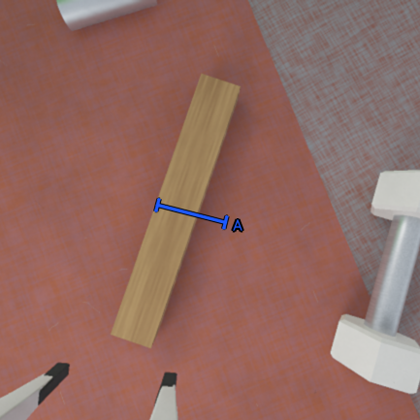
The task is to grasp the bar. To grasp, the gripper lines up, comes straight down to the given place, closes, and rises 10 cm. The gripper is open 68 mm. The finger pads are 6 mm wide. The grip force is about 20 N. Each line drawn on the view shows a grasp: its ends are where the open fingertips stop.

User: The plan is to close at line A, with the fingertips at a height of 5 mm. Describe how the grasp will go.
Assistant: It's held firmly, and lifts cleanly.
